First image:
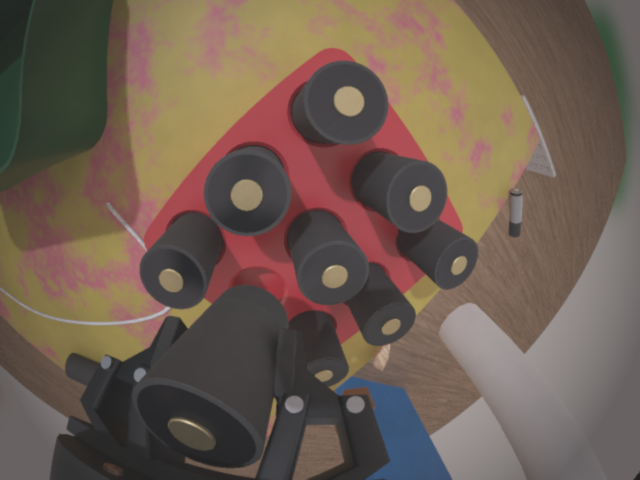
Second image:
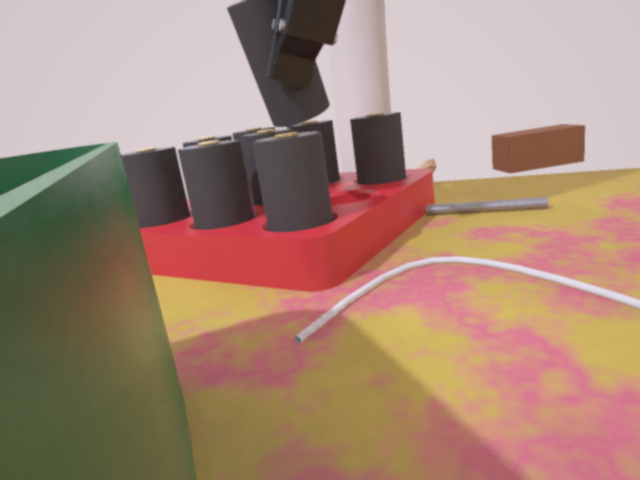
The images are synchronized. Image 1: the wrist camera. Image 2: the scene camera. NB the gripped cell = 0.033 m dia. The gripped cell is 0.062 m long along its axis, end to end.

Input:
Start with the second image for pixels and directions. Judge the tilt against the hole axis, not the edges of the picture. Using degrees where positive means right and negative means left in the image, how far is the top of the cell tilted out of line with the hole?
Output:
-11°

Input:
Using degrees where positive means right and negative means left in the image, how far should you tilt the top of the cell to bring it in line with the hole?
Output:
11°

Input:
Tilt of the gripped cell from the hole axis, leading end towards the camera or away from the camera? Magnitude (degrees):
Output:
Away, 14°

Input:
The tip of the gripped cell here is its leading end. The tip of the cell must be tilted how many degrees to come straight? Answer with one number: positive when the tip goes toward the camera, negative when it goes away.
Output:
+14°

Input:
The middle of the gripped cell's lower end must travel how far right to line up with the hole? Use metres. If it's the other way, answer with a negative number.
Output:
0.019

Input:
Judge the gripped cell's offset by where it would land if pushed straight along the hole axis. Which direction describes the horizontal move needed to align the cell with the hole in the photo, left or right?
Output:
Right

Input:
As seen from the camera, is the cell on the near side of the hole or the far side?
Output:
near

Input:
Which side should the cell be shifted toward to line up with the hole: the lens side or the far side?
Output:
the far side

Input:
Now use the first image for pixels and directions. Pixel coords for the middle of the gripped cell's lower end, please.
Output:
x=250, y=320

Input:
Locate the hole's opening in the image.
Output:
x=258, y=292

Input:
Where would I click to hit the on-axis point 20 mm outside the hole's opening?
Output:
x=257, y=312

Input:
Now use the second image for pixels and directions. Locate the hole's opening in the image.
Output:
x=346, y=196

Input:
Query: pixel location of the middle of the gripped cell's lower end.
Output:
x=301, y=114

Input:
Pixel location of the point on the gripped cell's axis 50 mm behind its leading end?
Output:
x=266, y=18

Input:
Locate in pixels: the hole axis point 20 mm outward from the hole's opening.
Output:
x=342, y=162

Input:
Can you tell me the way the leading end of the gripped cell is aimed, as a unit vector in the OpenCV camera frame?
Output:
[0.32, 0.81, 0.50]

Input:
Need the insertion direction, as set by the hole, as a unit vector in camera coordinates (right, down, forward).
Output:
[0.14, 0.95, 0.28]

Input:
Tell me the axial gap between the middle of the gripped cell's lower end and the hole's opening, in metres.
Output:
0.050 m

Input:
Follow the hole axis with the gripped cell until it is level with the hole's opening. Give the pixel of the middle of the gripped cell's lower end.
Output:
x=314, y=203

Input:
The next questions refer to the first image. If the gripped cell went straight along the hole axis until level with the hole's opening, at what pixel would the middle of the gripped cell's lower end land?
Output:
x=253, y=264

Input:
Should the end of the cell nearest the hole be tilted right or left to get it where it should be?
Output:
left

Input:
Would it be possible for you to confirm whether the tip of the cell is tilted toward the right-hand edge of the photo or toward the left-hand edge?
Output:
It is tilted toward the right-hand edge.
